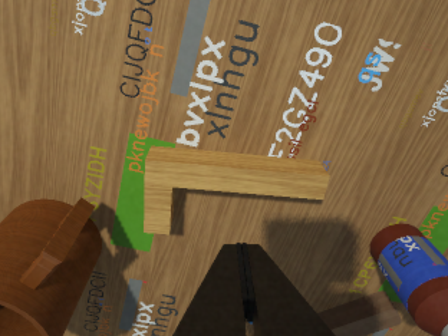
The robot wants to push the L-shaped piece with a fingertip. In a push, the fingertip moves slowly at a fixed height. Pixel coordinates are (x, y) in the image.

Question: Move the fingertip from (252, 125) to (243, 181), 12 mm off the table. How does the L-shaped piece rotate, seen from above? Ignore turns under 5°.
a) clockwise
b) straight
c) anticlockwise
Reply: a
